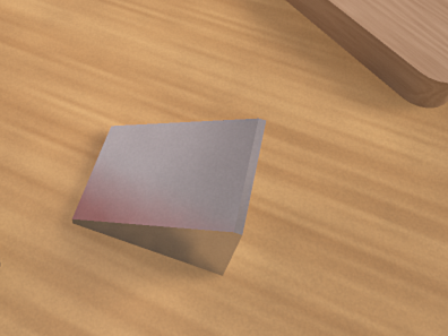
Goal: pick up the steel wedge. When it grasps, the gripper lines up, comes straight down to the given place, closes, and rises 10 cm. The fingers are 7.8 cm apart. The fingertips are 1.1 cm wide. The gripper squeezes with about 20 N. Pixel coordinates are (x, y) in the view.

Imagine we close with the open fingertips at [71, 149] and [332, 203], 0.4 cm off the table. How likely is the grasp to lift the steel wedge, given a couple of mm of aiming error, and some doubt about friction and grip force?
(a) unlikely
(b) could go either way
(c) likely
b
